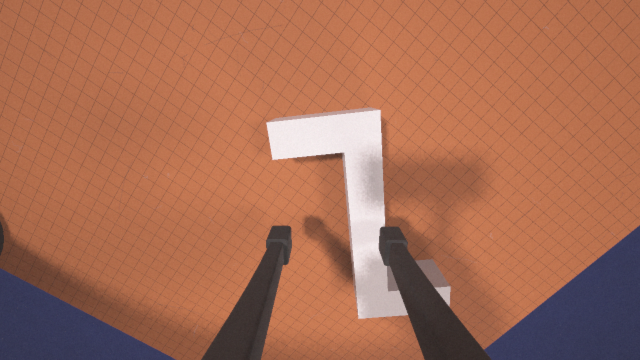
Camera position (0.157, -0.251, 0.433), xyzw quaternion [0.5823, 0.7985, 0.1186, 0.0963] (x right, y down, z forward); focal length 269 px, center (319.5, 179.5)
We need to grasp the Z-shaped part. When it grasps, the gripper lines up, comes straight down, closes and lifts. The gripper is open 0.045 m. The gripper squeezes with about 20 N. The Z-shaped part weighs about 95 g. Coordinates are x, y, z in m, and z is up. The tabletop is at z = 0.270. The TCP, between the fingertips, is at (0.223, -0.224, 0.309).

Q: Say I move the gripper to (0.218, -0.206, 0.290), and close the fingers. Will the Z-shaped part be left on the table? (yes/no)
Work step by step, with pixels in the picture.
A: Open fingertips: (327, 222) and (404, 223)
Their height above the table: 0.020 m
Way in: clear.
The fingers overlap it by 0.008 m from their tips.
Width at the pads: 0.019 m
Once gripped, the pads press on it about 5° from head-on.
Weight: about 95 g
Center of mass: (364, 216), 0.001 m horizontally from the middle of where it's gripped
The pads can hold that.
Answer: no
